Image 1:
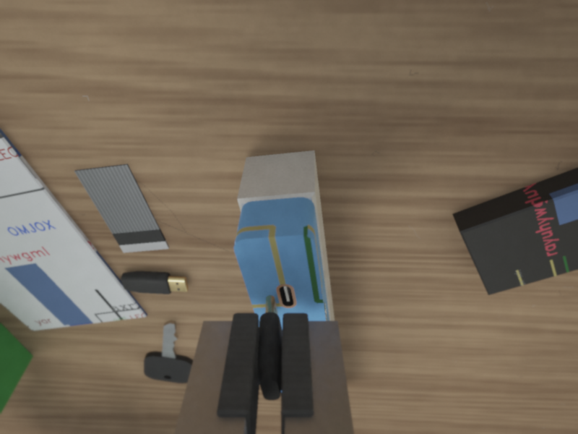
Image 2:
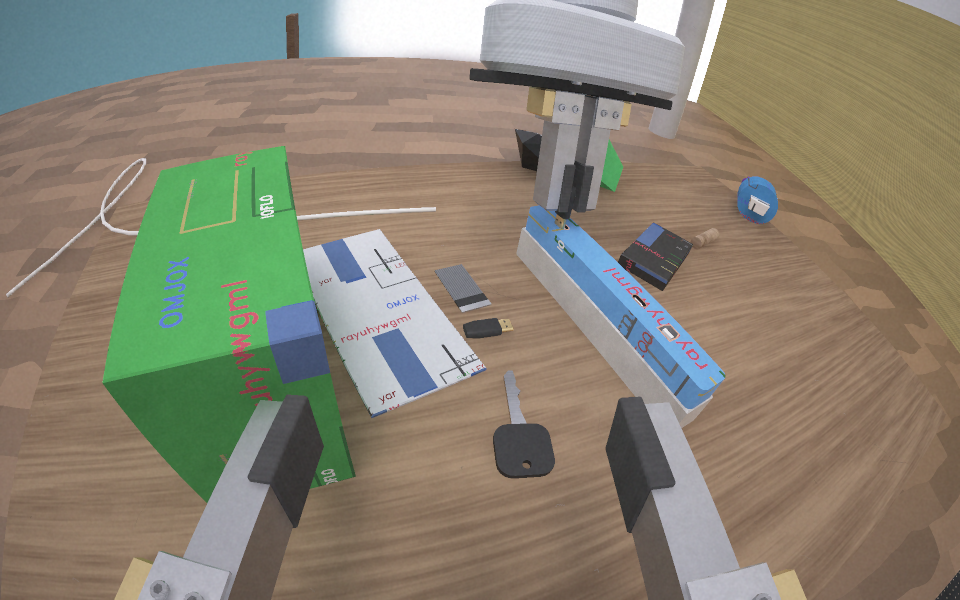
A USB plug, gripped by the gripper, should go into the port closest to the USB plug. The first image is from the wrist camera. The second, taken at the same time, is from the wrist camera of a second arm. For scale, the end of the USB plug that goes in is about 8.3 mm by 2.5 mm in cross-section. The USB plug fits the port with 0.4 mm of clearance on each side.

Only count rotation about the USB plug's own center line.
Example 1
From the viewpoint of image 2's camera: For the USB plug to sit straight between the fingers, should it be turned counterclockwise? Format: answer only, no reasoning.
no
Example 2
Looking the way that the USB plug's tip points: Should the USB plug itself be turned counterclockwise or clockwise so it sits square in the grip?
clockwise
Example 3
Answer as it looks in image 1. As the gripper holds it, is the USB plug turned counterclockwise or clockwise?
counterclockwise
